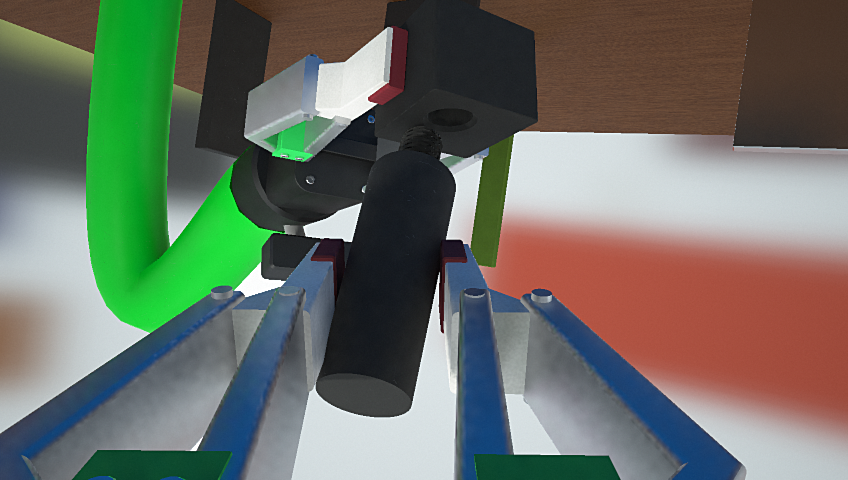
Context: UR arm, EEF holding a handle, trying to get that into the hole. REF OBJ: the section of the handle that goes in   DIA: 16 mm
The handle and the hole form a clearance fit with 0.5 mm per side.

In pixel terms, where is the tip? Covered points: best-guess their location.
(422, 141)
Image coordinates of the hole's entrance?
(449, 120)
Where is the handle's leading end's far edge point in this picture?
(421, 156)
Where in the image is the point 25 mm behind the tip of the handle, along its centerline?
(411, 186)
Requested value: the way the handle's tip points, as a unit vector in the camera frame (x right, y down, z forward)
[0.15, -0.75, 0.64]
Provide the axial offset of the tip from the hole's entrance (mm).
5.7
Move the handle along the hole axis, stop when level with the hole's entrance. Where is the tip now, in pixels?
(422, 127)
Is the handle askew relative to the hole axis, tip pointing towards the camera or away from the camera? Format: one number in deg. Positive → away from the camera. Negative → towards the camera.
29
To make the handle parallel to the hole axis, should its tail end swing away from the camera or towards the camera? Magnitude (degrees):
29° away
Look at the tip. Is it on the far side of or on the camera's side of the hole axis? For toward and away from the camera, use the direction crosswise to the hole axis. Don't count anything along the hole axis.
far side
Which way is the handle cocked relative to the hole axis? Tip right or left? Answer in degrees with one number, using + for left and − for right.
-7
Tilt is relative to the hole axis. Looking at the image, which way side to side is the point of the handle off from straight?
Right
